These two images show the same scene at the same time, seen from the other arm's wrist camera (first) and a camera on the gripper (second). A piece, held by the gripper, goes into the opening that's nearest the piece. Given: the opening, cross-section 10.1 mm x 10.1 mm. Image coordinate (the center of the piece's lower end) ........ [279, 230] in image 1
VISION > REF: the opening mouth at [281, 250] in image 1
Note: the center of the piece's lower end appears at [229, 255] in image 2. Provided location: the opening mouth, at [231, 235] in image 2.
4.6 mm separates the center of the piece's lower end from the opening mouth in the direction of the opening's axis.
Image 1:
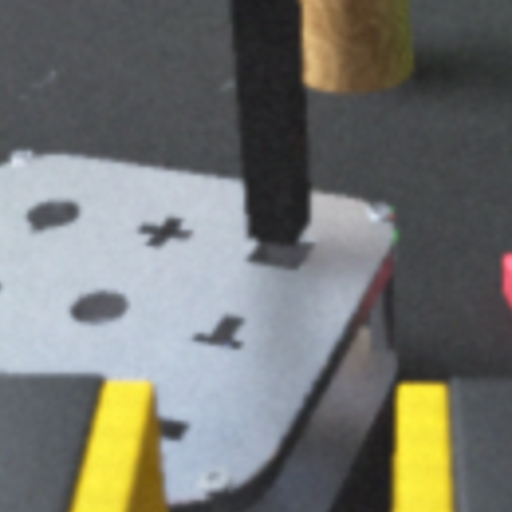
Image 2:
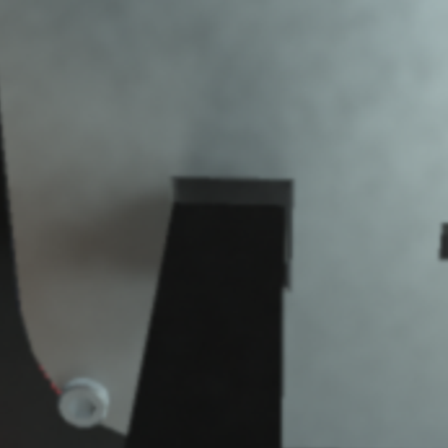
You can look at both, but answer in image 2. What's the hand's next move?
It's lined up and straight, so slide it straight in.
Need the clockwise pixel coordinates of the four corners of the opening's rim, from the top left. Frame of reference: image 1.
[266, 233], [315, 241], [296, 269], [245, 261]
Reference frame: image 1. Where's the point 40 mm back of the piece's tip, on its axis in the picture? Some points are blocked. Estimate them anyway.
[268, 31]
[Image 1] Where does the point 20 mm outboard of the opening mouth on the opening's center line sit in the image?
[275, 157]
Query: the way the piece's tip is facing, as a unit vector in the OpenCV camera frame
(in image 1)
[0.00, 0.88, 0.48]
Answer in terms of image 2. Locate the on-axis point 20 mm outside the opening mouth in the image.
[221, 342]
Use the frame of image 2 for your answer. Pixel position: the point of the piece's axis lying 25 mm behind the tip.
[214, 406]
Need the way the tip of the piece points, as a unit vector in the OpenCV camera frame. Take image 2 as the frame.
[-0.02, -0.56, 0.83]
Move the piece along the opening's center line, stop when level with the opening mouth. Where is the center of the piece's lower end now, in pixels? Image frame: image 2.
[231, 233]
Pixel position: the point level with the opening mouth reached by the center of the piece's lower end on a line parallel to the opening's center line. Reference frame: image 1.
[281, 251]
